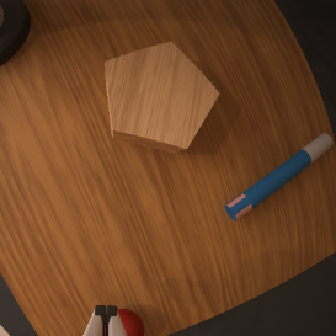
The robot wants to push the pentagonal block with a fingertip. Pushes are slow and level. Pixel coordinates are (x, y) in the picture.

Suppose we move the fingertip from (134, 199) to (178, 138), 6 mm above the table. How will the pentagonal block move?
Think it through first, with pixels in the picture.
In the picture, it goes mostly up.
The center of mass is at (155, 99). Projected to the push's height, it's at (153, 104).
The push's line passes right of the center of mass.
Pushing up, right of the center of mass, turns it counterclockwise.
Answer: It slides, and turns counterclockwise by about 25° (seen from above).
